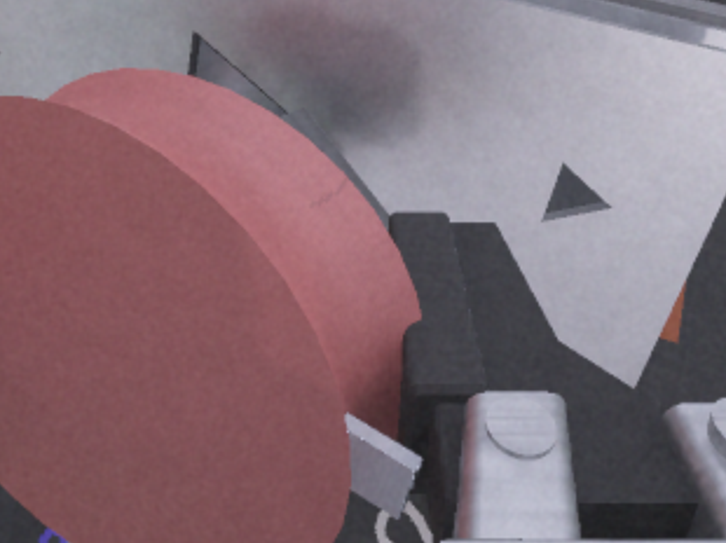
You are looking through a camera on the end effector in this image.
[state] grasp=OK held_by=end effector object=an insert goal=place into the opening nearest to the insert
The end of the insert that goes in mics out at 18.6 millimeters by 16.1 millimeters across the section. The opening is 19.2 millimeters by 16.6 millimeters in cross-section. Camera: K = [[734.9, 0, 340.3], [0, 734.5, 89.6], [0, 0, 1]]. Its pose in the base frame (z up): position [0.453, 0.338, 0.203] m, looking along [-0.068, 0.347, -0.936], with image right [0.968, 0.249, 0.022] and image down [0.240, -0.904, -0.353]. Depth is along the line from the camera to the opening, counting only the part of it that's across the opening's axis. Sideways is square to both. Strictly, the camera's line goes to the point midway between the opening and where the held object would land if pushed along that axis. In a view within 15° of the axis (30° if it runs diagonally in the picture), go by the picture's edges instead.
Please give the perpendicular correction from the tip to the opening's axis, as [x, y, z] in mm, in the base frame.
[-16.5, 1.8, 1.7]
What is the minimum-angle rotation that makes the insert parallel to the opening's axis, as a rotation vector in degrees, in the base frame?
[6, 14, 13]
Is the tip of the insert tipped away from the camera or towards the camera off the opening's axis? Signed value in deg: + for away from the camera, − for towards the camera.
0
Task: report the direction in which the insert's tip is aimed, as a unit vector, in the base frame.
[0.33, 0.57, -0.75]
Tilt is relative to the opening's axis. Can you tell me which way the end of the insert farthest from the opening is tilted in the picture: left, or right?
Left
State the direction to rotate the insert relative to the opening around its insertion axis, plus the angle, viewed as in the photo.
counterclockwise, 2°
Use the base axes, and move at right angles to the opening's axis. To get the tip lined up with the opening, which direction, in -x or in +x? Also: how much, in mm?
-x, 16.5 mm
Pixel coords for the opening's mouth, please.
(225, 110)
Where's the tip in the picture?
(324, 188)
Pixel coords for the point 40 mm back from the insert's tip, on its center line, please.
(91, 334)
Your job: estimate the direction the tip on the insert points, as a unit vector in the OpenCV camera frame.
[0.44, -0.17, 0.88]
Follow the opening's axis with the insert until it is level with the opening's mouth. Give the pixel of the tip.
(336, 154)
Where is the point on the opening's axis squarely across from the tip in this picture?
(203, 139)
